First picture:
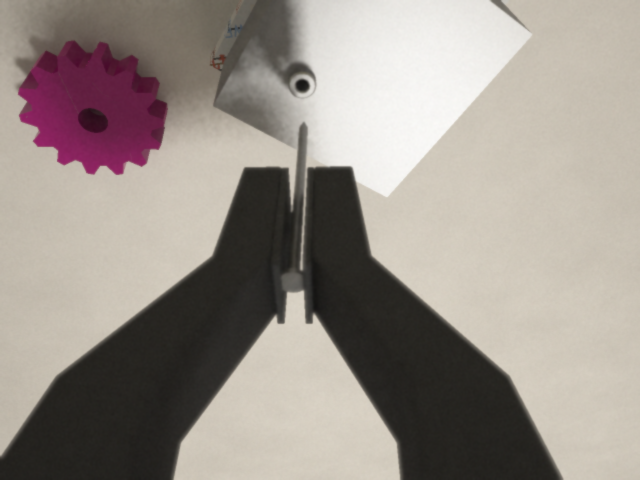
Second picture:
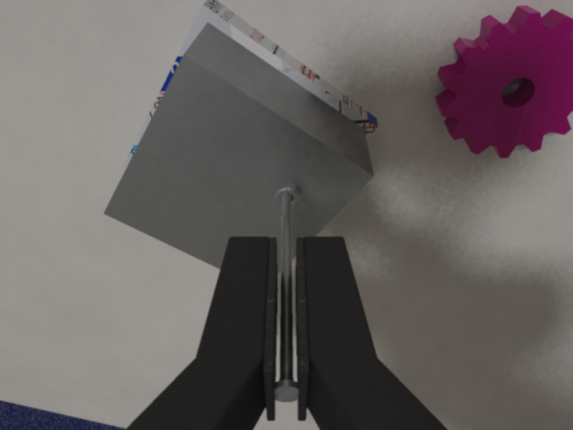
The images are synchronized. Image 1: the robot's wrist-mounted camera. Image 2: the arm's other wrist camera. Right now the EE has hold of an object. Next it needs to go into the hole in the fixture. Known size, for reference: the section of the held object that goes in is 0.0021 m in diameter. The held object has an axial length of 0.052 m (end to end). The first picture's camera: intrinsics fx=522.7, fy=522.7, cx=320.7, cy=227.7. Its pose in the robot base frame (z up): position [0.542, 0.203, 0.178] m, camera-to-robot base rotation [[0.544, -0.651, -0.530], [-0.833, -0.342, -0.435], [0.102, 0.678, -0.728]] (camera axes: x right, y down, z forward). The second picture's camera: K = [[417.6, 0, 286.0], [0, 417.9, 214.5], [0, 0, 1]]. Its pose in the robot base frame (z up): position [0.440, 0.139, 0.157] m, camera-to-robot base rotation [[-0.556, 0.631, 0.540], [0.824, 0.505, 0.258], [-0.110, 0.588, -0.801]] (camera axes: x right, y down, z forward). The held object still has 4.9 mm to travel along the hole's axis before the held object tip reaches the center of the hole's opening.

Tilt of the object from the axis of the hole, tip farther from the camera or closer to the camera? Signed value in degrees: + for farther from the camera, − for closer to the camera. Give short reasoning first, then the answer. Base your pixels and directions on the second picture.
Tip at [286, 188]
50 mm back along its center line: [286, 380]
If it were straight, that would be at [270, 379]
The difference has a component of 0.3 px farther from the camera
At about 3.53 px/mm, that's 0.3 / 3.53 = 0.1 mm
Its rear end leans asin(0.1 / 50) = 0° that way
Answer: 0

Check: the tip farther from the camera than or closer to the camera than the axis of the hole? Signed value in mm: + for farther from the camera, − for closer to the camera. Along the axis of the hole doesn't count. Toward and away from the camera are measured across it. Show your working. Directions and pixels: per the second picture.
The second picture: tip at [286, 188], hole at [287, 199]
The first picture: tip at [304, 121], hole at [302, 86]
Let g be the gap along the axis, d the offset away from the second picture's camera, and s the offset to the right in the second picture
s ≈ -0.5 mm
In the second picture it looks -2.5 mm out along the axis: 0.6 g + 0.8 d = -2.5
In the first picture it looks 8.2 mm out along the axis: 0.43 g - 0.9 d - 0.05 s = 8.2
Solving: g = 4.9 mm, d = -6.8 mm
Answer: -6.8

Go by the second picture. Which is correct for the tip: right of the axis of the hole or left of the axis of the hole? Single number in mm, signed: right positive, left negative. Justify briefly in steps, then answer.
Tip at [286, 188], hole at [287, 199]
Gap along the axis ≈ 4.9 mm
Pushed straight in, it lands at [287, 177]
Its miss has a component of 2.0 px left
Scale that way ≈ 3.87 px/mm
Offset = 2.0 / 3.87 = 0.5 mm
Answer: -0.5

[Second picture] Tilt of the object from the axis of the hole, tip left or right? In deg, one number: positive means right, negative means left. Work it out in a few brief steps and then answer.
Tip at [286, 188]
50 mm back along its center line: [286, 380]
If it were straight, that would be at [270, 379]
The difference has a component of 16.4 px right
At about 6.63 px/mm, that's 16.4 / 6.63 = 2.5 mm
Its rear end leans asin(2.5 / 50) = 3° that way, so its tip points left
Answer: -3
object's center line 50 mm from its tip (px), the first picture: [293, 273]
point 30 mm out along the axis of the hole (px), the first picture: [304, 155]
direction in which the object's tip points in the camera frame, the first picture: [0.01, -0.65, 0.76]
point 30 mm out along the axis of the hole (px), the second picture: [280, 285]
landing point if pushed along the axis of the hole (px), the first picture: [303, 111]
